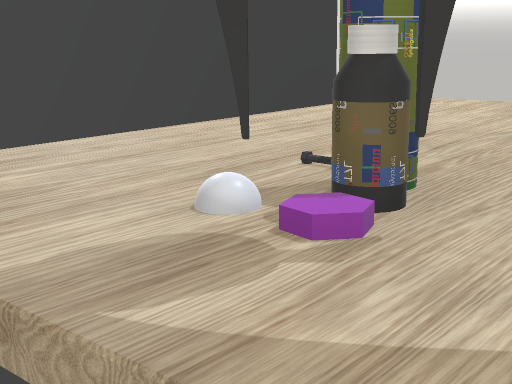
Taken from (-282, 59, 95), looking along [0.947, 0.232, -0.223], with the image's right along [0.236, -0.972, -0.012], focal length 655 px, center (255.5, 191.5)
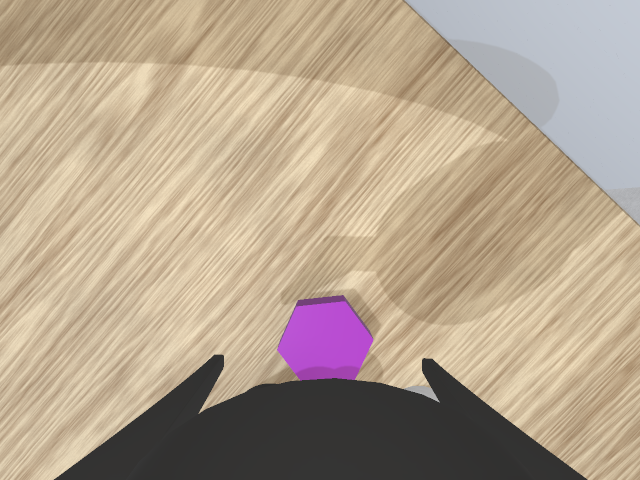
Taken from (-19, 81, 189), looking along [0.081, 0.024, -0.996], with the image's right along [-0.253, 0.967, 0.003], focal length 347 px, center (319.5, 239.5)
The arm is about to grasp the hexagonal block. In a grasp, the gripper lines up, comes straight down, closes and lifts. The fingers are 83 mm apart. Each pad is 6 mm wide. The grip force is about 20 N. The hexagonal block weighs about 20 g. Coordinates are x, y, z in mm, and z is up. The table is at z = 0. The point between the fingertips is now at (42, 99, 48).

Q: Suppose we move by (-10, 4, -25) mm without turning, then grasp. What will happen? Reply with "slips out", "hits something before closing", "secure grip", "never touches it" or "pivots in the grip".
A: never touches it
